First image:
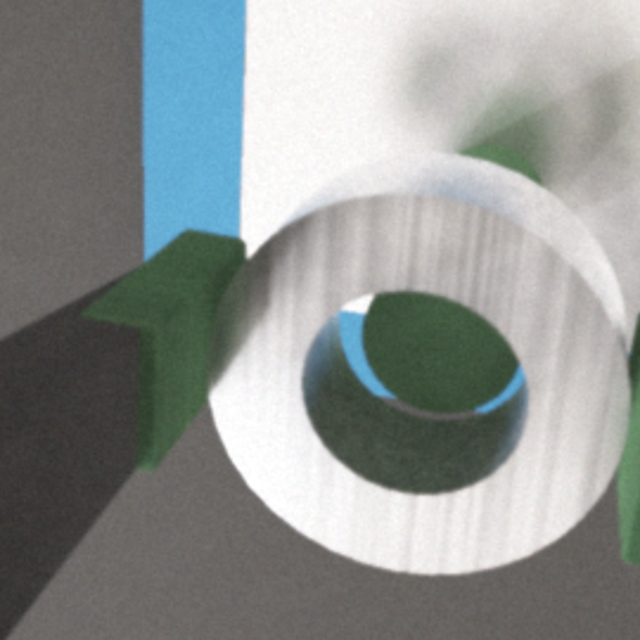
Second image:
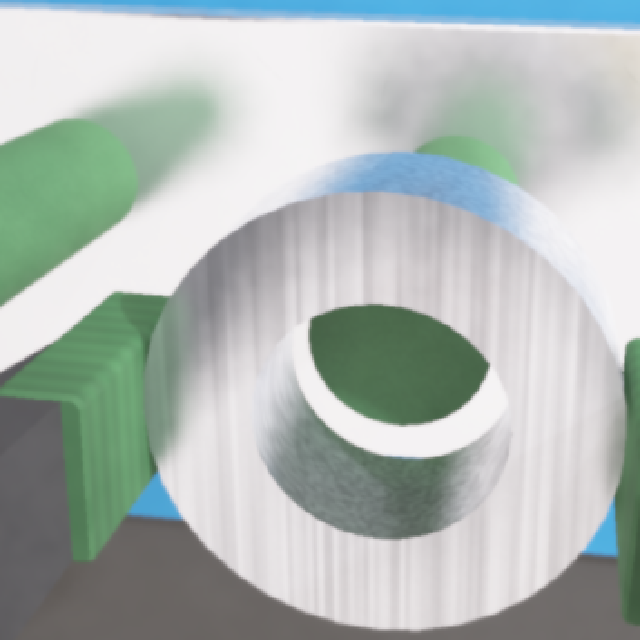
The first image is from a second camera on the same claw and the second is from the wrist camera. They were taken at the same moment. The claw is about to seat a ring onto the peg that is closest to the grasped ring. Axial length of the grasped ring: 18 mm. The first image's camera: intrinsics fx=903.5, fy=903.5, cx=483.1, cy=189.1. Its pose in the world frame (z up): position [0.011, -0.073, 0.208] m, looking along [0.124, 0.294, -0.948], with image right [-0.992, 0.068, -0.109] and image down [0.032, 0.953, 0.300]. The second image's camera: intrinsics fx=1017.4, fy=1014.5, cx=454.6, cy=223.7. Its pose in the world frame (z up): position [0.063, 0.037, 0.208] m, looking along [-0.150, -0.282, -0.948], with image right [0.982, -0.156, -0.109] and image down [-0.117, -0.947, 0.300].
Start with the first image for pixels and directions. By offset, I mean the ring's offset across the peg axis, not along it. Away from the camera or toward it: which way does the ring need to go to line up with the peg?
away
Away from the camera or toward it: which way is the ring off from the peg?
toward
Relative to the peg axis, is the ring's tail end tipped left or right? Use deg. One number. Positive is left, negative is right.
0
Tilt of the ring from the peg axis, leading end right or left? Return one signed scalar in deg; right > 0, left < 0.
0
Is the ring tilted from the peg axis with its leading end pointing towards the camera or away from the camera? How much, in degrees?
0 degrees
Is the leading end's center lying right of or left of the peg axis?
Left
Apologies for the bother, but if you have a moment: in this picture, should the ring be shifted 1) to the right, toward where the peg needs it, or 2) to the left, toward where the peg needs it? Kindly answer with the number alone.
1
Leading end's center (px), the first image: (437, 331)
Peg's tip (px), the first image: (441, 342)
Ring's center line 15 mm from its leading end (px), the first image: (418, 384)
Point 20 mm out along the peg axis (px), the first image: (416, 415)
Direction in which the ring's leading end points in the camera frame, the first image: [0.12, -0.30, 0.95]
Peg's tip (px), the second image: (399, 343)
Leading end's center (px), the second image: (404, 357)
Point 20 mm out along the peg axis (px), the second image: (370, 418)
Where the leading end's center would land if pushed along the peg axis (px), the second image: (404, 355)
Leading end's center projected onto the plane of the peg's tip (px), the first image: (437, 330)
